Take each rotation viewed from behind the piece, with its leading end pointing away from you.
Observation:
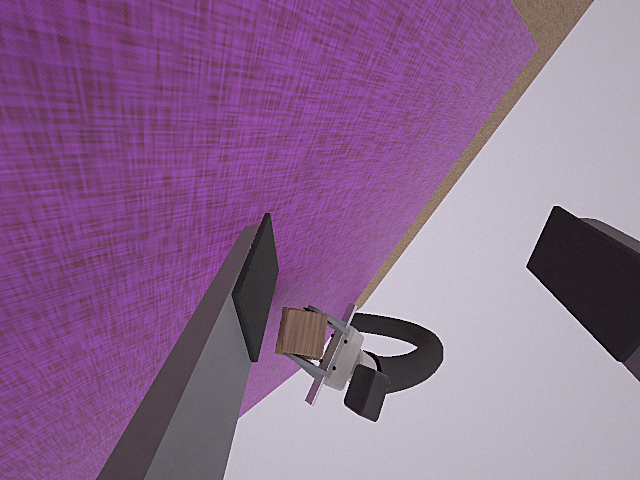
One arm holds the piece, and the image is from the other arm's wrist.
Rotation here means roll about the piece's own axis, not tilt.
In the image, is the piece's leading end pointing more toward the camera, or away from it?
Toward
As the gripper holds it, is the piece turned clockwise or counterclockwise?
Clockwise
